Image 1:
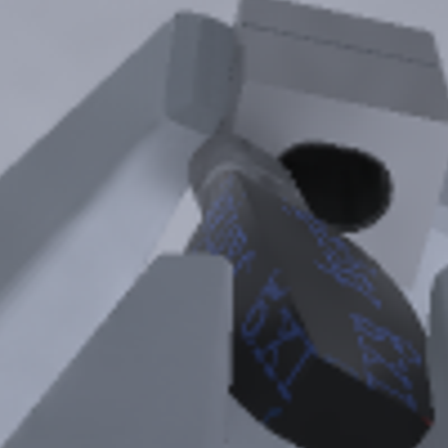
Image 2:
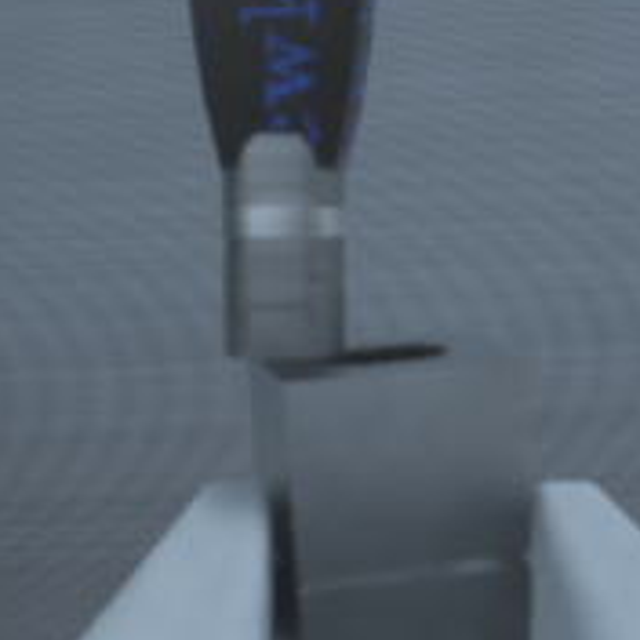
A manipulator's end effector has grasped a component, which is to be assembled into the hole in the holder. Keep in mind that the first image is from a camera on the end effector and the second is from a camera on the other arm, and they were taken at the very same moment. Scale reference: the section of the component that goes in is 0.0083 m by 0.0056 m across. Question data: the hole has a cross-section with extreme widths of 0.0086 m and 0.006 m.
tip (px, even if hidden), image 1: x=239, y=178
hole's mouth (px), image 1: x=330, y=187
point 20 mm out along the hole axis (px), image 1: x=343, y=296
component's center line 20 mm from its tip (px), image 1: x=276, y=259
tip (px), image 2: x=284, y=356
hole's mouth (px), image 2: x=380, y=354
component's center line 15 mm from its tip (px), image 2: x=284, y=130
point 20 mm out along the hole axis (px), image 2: x=364, y=54
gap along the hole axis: 0.0006 m
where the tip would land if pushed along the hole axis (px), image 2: x=285, y=365
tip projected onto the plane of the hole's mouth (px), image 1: x=239, y=175

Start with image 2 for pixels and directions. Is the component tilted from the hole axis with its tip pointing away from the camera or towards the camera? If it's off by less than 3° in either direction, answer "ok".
towards

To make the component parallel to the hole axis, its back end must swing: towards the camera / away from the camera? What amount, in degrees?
8° towards

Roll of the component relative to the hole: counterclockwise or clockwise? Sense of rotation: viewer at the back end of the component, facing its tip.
clockwise

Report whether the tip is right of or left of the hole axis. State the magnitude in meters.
0.0066 m left

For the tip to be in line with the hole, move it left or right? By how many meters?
0.0066 m right

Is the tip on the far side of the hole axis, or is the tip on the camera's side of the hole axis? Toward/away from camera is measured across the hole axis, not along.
camera's side

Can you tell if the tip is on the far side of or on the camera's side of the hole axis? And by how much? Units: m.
0.0020 m to the camera's side

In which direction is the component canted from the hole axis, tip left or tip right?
left

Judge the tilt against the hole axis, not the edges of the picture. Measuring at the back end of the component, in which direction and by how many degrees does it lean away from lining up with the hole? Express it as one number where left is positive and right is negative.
-4°

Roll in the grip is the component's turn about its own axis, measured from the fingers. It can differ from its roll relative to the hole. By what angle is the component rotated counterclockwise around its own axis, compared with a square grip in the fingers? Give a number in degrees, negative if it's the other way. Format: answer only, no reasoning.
-31
